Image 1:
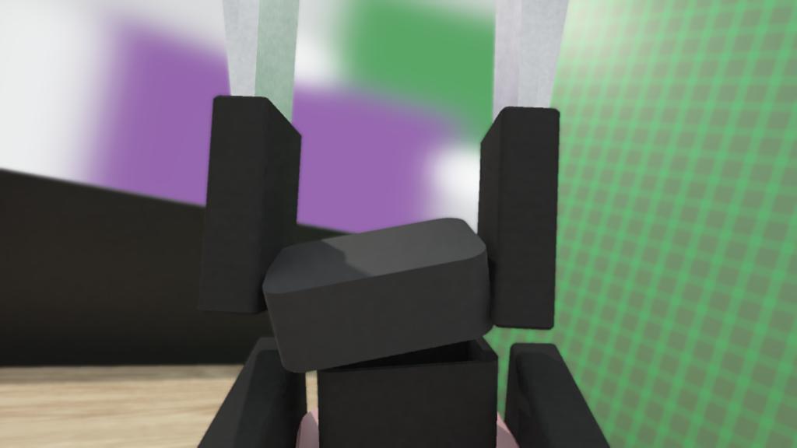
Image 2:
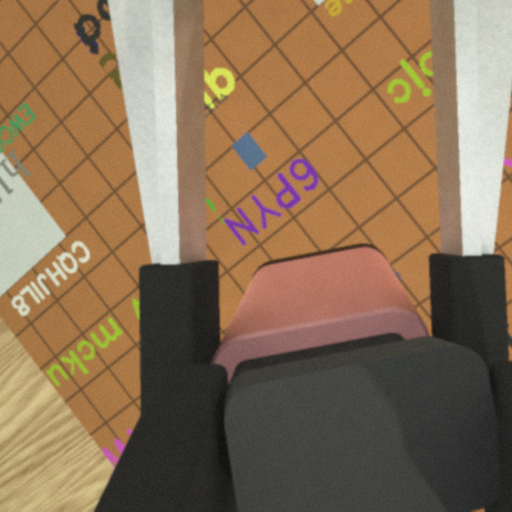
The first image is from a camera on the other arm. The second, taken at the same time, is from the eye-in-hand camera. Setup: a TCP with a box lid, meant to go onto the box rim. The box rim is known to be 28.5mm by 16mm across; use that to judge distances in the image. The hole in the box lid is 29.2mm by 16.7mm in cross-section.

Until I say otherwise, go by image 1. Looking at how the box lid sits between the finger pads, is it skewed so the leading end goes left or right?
Right
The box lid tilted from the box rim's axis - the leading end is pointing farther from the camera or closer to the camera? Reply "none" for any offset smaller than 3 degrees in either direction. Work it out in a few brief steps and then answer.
Leading end at [385, 323]
10 mm back along its center line: [375, 266]
If it were straight, that would be at [385, 262]
The difference has a component of 2.4 px closer to the camera
At about 1.52 px/mm, that's 2.4 / 1.52 = 1.6 mm
Its back end leans asin(1.6 / 10) = 9° that way, so its leading end points farther from the camera
So: Farther
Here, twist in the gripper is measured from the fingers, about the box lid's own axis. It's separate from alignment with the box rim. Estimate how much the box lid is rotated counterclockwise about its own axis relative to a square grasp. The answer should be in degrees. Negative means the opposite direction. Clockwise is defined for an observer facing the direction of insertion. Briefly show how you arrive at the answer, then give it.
Across its leading end, its midline runs from [286, 343] to [482, 304]
Square in the fingers, that would run from [288, 334] to [485, 312]
So it's rolled about 9° counterclockwise
So: 9
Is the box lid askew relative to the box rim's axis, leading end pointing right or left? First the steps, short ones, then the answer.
Leading end at [385, 323]
10 mm back along its center line: [375, 266]
If it were straight, that would be at [385, 262]
The difference has a component of 9.3 px left
At about 6.47 px/mm, that's 9.3 / 6.47 = 1.4 mm
Its back end leans asin(1.4 / 10) = 8° that way, so its leading end points right
So: Right
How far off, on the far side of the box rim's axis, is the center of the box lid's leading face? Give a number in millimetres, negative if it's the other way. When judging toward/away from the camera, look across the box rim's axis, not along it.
-2.7
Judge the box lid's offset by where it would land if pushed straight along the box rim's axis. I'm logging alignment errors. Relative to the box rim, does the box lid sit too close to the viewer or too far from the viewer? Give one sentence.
It sits too close to the viewer.
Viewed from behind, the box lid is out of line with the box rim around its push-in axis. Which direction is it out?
Clockwise
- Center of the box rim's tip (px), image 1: [404, 346]
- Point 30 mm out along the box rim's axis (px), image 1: [403, 165]
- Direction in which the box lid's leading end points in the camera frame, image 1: [0.15, 0.94, 0.31]
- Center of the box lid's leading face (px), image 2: [349, 424]
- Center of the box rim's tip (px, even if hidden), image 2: [328, 431]
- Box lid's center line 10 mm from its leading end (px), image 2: [364, 442]
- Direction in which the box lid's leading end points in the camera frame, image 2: [-0.14, 0.11, 0.98]
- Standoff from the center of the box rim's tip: 5.0 mm
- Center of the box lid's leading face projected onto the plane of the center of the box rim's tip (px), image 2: [347, 411]
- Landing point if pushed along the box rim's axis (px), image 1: [386, 353]
